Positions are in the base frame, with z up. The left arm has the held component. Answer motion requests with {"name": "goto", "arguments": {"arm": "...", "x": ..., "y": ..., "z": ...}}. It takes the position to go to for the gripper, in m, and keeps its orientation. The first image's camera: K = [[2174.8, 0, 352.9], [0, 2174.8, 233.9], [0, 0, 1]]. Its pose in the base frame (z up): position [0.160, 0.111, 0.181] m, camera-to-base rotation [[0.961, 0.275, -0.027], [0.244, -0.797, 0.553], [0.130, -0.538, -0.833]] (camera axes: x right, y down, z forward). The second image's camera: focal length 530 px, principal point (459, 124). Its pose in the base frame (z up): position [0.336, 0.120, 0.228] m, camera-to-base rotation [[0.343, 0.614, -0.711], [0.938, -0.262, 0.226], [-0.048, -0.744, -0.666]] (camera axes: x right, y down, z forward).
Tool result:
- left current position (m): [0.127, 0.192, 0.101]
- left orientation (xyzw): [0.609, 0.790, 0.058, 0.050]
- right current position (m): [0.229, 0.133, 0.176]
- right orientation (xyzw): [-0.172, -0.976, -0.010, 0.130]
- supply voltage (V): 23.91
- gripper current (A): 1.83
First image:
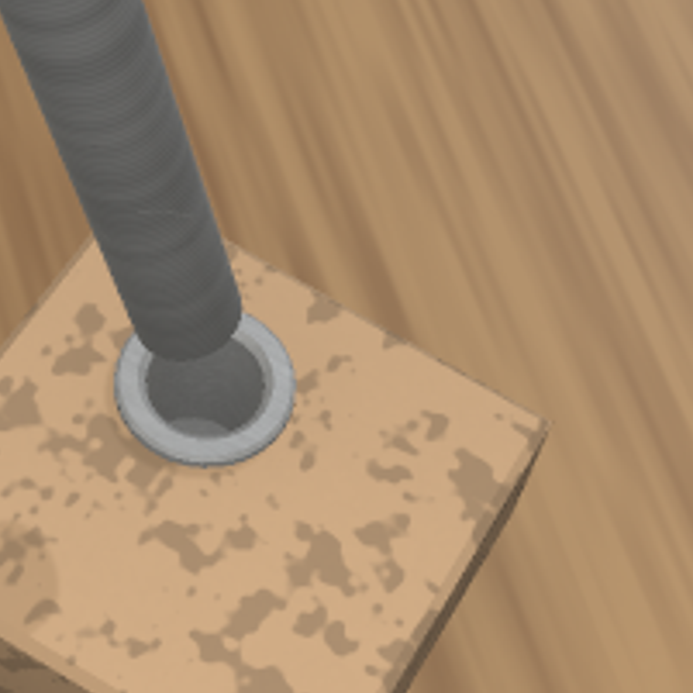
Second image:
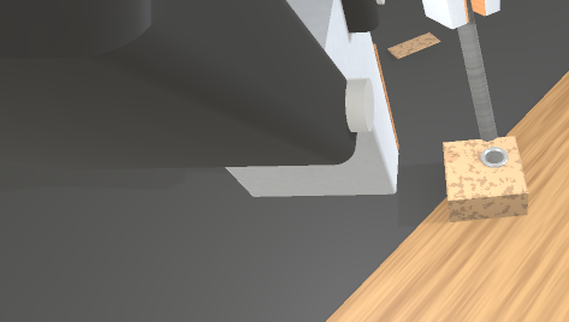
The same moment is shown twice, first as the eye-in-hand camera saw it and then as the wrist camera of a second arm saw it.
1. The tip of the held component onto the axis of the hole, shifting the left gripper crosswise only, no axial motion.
{"name": "goto", "arguments": {"arm": "left", "x": 0.129, "y": 0.194, "z": 0.101}}
